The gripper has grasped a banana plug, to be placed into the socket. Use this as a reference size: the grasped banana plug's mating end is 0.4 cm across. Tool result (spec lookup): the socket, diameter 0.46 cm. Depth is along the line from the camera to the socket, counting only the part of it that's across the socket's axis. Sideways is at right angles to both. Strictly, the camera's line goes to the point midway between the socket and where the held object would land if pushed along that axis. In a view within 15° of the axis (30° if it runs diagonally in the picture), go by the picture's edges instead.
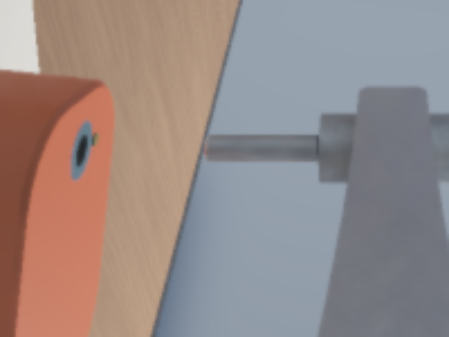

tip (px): x=205, y=147
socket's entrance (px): x=81, y=150
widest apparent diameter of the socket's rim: 34 px
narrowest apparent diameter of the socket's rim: 10 px
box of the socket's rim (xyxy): [75, 134, 87, 166]
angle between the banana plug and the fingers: 90.0°
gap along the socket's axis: 16.3 mm
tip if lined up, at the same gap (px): x=191, y=162
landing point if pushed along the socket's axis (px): x=102, y=137

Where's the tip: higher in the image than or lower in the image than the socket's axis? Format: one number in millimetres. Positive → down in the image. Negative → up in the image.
-2.2

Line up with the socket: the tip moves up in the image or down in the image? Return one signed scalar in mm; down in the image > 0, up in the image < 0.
+2.2

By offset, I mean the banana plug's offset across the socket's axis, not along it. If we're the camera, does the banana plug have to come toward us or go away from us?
toward us

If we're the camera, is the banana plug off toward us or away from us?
away from us

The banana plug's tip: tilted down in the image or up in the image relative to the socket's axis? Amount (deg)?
5.7° down

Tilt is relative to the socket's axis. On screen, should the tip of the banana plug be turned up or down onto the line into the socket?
up
